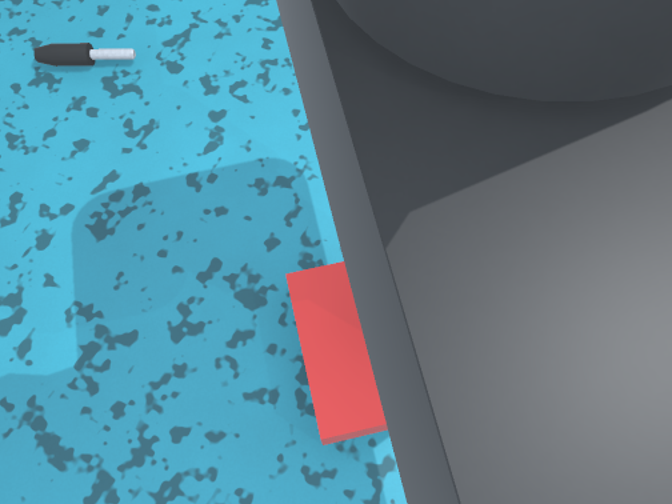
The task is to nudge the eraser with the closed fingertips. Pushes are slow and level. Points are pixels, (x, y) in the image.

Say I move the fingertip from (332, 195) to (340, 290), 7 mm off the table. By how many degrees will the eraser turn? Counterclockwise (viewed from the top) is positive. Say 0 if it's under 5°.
0
